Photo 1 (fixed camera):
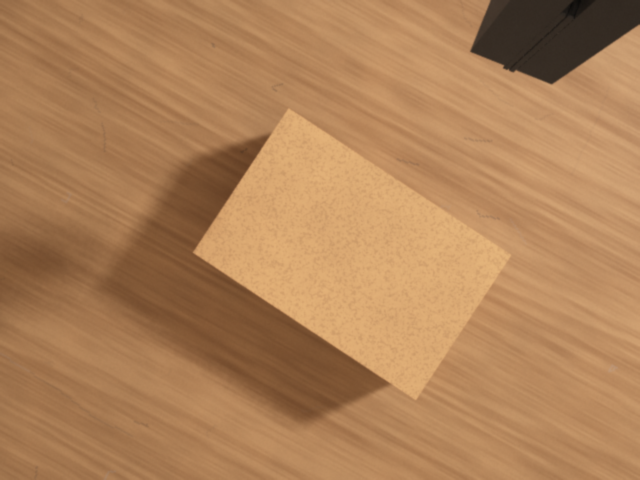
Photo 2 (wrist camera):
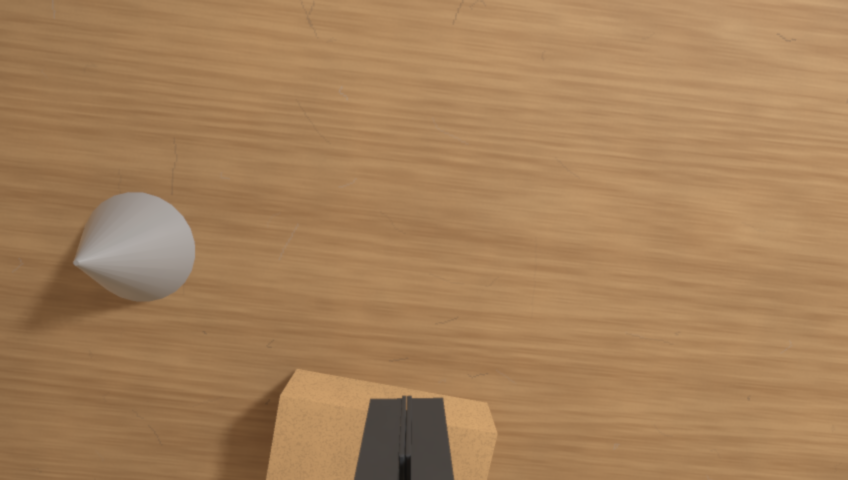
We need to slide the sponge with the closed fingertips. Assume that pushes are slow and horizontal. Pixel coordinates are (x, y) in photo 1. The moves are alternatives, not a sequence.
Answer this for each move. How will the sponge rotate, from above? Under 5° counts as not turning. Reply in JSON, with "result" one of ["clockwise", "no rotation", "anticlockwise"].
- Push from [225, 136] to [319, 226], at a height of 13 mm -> {"result": "no rotation"}
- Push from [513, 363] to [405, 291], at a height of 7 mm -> {"result": "no rotation"}
